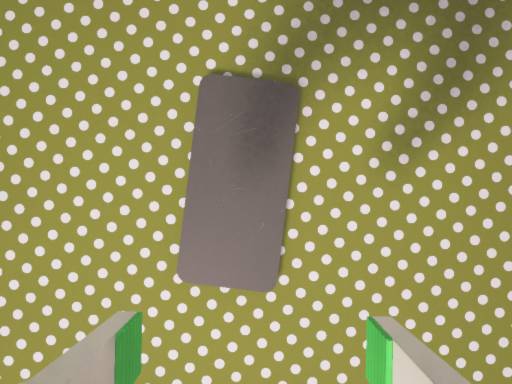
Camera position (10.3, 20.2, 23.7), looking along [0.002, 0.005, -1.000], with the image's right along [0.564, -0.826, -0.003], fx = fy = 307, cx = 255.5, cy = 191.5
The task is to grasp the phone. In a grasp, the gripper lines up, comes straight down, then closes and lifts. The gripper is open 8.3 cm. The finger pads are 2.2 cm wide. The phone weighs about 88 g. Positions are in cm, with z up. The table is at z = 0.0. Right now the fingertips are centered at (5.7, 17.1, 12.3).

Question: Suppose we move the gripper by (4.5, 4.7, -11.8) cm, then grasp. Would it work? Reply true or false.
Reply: true

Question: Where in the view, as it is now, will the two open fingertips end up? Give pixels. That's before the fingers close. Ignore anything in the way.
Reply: (182, 182) and (292, 184)

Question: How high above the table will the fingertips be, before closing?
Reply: 0.5 cm
